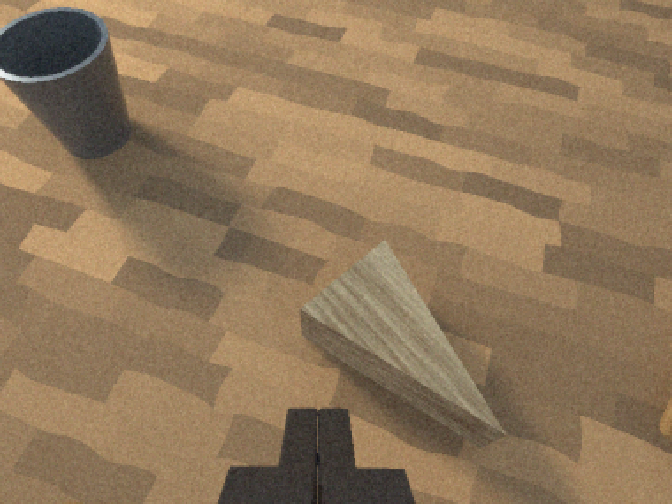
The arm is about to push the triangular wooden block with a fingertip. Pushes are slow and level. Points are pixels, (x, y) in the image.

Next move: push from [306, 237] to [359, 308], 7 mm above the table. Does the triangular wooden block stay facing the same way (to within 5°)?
Yes
